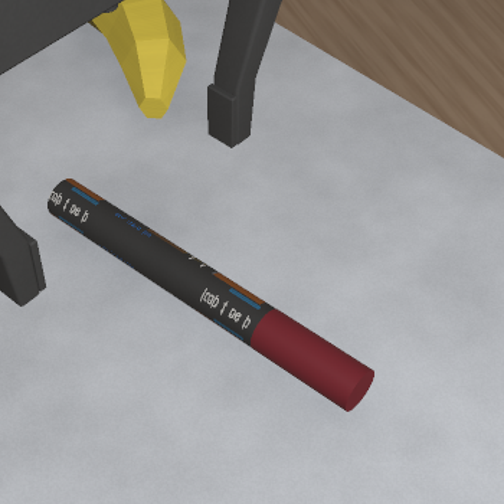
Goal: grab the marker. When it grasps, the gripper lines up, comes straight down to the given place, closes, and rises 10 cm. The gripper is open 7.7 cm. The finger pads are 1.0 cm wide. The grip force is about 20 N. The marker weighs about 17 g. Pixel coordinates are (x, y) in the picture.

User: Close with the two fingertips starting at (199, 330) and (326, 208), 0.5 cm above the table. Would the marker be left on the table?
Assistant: No.
